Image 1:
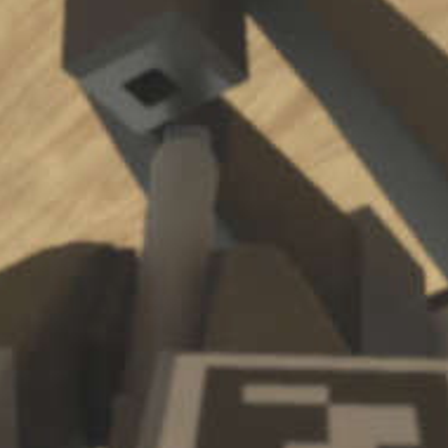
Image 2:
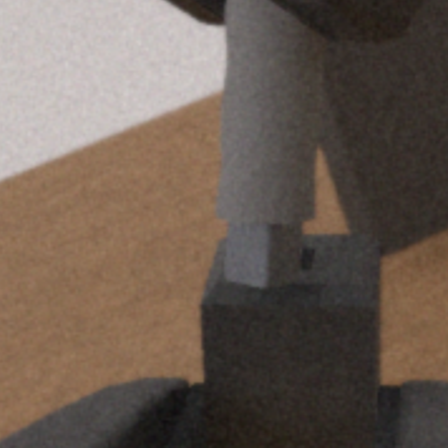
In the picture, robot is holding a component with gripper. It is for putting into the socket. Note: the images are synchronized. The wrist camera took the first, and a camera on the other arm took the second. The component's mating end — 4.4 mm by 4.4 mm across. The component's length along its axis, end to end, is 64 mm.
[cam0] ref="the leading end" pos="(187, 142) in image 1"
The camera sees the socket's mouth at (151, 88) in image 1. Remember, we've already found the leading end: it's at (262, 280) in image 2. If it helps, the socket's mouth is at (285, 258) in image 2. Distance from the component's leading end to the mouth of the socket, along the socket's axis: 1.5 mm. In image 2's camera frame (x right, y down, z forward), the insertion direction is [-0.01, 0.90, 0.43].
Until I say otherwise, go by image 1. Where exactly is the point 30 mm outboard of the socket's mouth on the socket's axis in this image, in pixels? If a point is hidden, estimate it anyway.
(152, 350)

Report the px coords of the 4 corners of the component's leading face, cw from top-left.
(165, 125), (209, 125), (209, 160), (167, 159)

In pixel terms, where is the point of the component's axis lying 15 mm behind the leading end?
(176, 239)

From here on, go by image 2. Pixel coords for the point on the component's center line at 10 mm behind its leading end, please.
(269, 151)

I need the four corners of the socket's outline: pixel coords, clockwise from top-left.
(259, 246), (315, 247), (311, 270), (254, 270)

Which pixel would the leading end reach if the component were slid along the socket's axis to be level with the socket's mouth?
(262, 298)

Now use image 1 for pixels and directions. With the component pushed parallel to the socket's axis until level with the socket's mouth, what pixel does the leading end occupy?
(187, 131)

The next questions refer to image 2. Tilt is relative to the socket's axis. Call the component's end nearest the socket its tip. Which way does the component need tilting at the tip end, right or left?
Right

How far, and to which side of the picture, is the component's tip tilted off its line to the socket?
5° to the left

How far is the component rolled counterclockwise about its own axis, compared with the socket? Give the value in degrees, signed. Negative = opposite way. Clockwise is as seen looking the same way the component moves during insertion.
-34

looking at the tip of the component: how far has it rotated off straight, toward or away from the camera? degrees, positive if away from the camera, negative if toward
-13°

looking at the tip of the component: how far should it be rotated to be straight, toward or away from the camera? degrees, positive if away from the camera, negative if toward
+13°

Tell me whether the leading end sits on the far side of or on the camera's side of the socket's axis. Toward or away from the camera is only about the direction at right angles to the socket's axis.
Camera's side

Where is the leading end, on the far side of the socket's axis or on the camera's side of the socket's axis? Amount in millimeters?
Camera's side, 7 mm

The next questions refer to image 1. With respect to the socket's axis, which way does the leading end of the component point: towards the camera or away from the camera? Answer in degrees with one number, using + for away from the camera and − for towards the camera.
+13

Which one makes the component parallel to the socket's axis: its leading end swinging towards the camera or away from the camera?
Towards

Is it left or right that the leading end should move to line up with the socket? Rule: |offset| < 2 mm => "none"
Left

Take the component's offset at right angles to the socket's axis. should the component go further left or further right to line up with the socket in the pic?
further left
